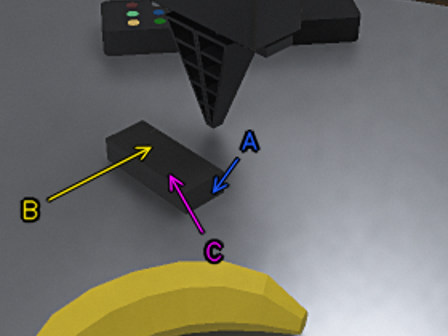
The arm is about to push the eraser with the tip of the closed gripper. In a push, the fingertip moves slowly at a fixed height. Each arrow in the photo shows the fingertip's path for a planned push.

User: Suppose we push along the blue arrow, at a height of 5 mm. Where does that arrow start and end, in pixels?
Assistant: From (237, 159) to (213, 191)

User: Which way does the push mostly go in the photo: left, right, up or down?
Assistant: down

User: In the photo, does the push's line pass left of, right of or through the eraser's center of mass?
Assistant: Right of it

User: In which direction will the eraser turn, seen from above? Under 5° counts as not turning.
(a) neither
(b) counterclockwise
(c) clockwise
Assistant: c
